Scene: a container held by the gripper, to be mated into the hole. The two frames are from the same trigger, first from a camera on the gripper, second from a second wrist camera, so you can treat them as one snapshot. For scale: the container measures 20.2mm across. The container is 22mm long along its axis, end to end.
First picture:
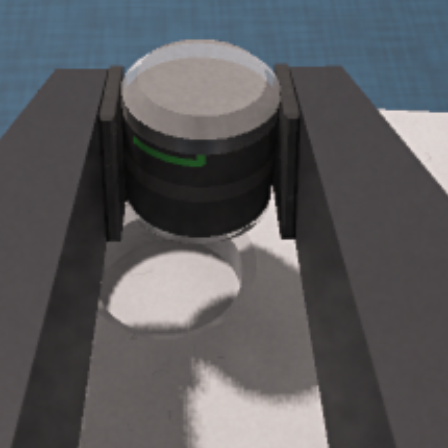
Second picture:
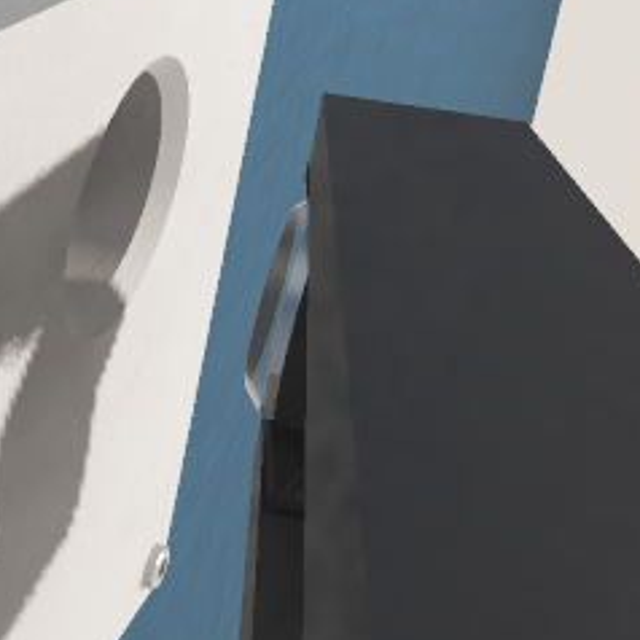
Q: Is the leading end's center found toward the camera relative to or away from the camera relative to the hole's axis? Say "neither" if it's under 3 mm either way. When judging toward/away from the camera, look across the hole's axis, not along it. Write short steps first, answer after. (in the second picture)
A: The second picture: leading end at [271, 294], hole at [131, 198]
The first picture: leading end at [197, 201], hole at [167, 262]
Let g be the gap along the axis, d the offset away from the second picture's camera, and s the offset downward in the second picture
s ≈ 4.2 mm
In the second picture it looks 14.4 mm out along the axis: 0.95 g + 0.3 d = 14.4
In the first picture it looks 4.6 mm across the axis (right is positive): 0.56 d + 0.83 s = 4.6
Solving: g = 14.5 mm, d = 2.0 mm
Answer: neither
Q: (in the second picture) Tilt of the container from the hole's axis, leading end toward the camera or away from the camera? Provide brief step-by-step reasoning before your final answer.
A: Leading end at [271, 294]
10 mm back along its center line: [382, 329]
If it were straight, that would be at [380, 331]
The difference has a component of 1.5 px away from the camera
At about 1.45 px/mm, that's 1.5 / 1.45 = 1.0 mm
Its back end leans asin(1.0 / 10) = 6° that way, so its leading end points toward the camera
Answer: toward
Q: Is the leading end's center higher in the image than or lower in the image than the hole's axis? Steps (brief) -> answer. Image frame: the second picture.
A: Leading end at [271, 294], hole at [131, 198]
Gap along the axis ≈ 14.5 mm
Pushed straight in, it lands at [123, 244]
Its miss has a component of 46.6 px down in the image
Scale that way ≈ 11.2 px/mm
Offset = 46.6 / 11.2 = 4.2 mm
Answer: lower
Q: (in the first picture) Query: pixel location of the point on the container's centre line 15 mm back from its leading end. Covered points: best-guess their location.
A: [200, 118]
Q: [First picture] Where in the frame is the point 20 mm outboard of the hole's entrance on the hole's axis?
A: [163, 173]
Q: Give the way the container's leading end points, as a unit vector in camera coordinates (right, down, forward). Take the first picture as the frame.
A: [-0.03, 0.76, 0.64]
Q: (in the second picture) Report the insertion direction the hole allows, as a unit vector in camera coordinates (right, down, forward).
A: [-0.92, -0.24, 0.31]
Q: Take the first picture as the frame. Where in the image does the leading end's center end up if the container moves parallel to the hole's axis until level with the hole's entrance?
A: [198, 263]
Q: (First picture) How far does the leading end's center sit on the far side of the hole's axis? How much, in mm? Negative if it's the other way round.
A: -0.4
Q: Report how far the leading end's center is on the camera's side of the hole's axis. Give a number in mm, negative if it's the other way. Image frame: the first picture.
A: 0.4
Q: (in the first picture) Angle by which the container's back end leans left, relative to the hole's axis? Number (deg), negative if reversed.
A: -2
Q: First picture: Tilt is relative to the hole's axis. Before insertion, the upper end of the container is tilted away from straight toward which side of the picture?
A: Right
